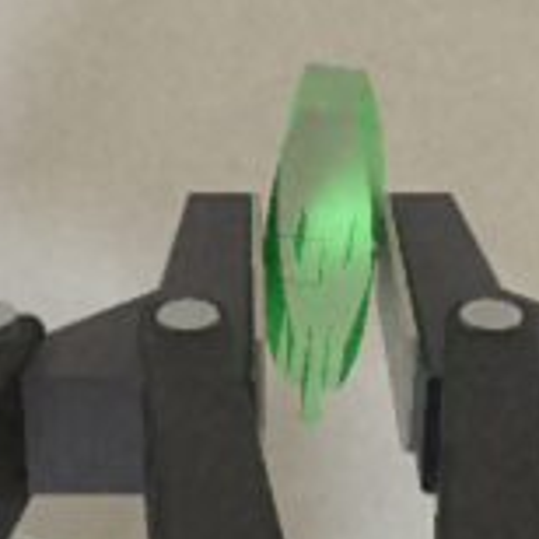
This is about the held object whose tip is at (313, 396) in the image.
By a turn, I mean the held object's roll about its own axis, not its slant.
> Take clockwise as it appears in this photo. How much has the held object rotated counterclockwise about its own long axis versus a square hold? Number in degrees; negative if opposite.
-10

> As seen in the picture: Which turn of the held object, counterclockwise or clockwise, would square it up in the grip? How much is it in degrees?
10° counterclockwise

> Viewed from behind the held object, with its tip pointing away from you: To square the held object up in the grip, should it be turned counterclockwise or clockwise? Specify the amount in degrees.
10° counterclockwise
